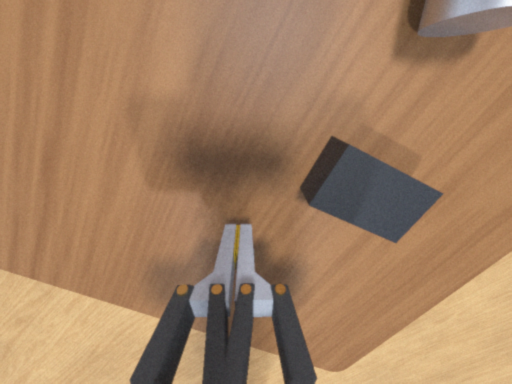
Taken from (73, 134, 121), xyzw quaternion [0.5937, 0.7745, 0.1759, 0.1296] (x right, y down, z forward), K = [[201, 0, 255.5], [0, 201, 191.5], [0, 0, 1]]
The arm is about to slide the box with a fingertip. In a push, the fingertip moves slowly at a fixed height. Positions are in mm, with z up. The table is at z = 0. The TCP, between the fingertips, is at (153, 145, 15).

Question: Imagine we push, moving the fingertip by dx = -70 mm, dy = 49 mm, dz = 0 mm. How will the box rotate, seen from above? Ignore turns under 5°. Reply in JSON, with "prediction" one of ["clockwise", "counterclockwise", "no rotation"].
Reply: {"prediction": "clockwise"}
